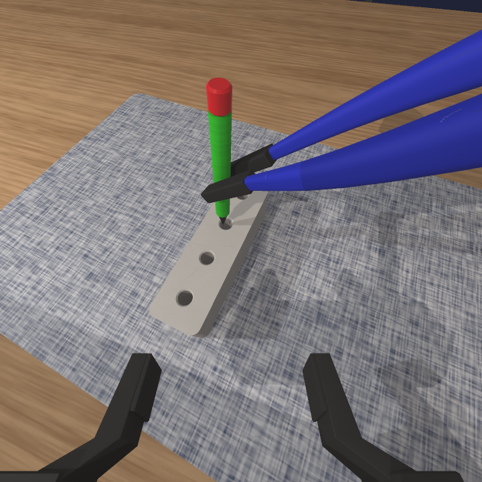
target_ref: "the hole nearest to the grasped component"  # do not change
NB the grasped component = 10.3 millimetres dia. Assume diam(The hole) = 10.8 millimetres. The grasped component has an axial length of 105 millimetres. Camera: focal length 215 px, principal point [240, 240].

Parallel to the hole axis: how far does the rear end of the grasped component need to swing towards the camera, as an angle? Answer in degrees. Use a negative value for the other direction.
-1
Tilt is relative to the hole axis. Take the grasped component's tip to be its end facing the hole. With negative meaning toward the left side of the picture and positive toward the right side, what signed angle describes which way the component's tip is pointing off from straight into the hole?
-5°
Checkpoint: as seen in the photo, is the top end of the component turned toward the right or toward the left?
right
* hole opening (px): [226, 223]
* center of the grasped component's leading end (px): [223, 223]
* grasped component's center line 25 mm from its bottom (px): [222, 206]
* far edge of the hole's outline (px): [225, 218]
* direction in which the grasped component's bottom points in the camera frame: [-0.06, 0.44, 0.89]
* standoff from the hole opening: 1 mm
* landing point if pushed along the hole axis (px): [223, 224]
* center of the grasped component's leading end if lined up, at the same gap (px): [226, 222]
